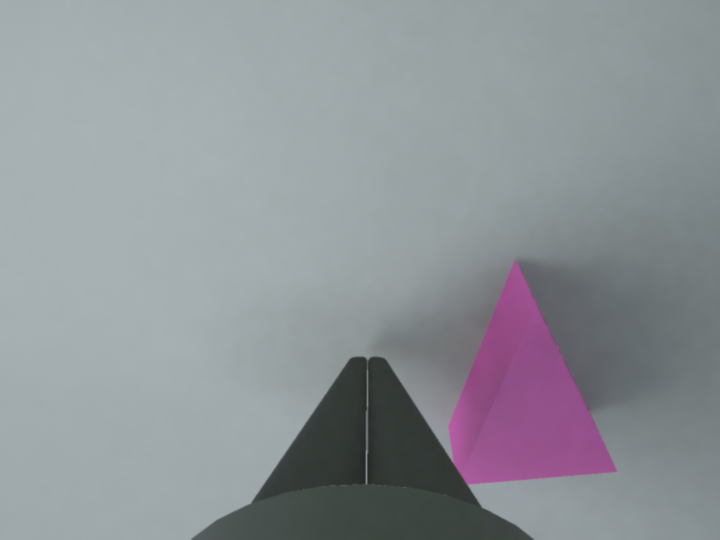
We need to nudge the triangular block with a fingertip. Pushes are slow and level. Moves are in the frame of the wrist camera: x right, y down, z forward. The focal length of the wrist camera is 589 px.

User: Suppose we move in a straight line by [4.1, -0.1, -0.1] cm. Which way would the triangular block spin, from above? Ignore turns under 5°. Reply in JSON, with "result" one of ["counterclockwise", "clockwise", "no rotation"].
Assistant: {"result": "clockwise"}

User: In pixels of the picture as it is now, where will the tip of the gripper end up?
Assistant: [550, 360]

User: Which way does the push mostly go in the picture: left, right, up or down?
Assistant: right
